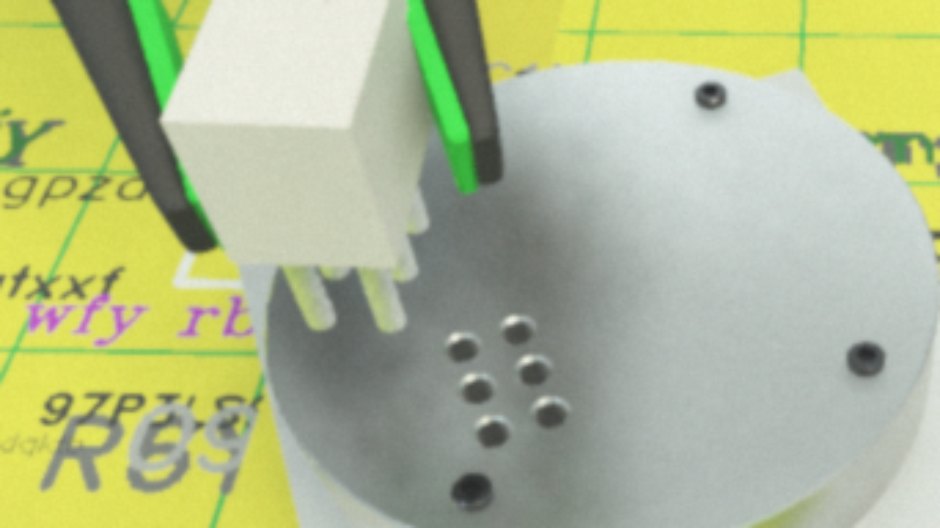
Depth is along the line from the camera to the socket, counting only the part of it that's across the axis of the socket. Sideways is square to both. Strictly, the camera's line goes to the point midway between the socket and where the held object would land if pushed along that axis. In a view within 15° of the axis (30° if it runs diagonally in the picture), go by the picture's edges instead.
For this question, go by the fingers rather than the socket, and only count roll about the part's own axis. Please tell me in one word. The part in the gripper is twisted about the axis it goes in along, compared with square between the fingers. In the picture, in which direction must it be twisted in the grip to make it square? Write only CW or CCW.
CCW

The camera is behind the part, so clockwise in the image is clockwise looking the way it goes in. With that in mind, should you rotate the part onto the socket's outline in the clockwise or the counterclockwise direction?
Rotate it in the counterclockwise direction.

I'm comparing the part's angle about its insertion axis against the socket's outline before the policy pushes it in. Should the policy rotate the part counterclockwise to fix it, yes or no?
Yes.

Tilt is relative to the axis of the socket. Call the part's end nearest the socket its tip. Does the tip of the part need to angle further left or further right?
Further right

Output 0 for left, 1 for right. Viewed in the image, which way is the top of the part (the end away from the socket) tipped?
1

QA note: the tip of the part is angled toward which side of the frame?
Left

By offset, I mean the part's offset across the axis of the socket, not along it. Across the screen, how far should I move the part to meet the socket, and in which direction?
10.7 mm to the right

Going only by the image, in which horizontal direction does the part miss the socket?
Leftward
